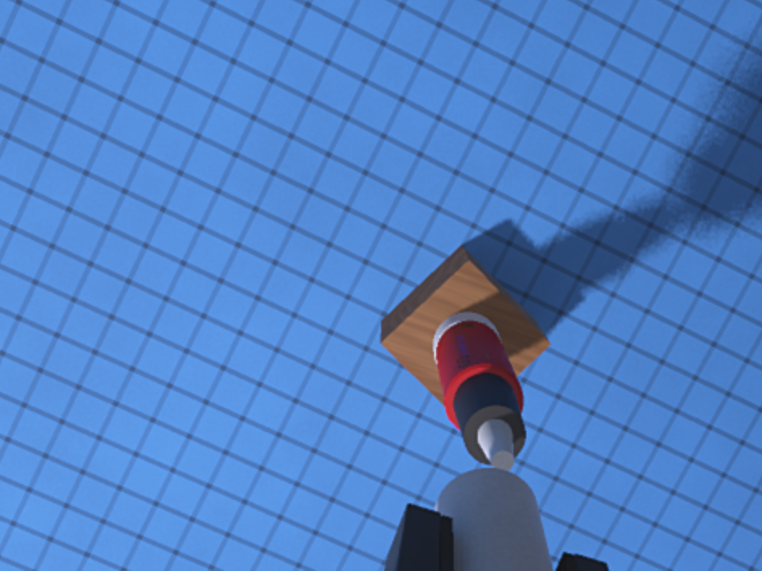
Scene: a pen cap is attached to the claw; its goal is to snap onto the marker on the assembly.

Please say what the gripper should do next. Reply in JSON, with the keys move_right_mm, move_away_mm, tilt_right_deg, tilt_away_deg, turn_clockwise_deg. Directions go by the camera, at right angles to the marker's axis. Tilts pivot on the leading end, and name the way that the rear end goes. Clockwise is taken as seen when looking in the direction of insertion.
{"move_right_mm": 5.2, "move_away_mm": -1.4, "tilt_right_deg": 4, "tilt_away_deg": -7, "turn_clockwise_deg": 0}
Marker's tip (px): (502, 461)
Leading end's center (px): (486, 511)
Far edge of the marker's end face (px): (505, 471)
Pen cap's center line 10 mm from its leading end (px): (492, 553)
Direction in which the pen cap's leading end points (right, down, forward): [-0.02, -0.26, 0.96]
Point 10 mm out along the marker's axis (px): (511, 488)
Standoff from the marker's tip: 0.0123 m
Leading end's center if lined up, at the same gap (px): (513, 495)
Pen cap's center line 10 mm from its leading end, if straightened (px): (494, 545)
